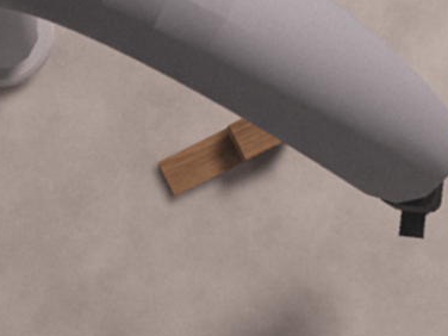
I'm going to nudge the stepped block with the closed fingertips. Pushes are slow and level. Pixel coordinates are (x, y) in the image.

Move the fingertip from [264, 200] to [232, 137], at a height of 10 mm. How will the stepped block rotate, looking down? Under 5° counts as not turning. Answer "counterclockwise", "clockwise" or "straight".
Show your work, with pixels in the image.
In the image, it goes mostly up.
The center of mass is at [245, 139].
The push's line passes left of the center of mass.
Pushing up, left of the center of mass, turns it clockwise.
Answer: clockwise
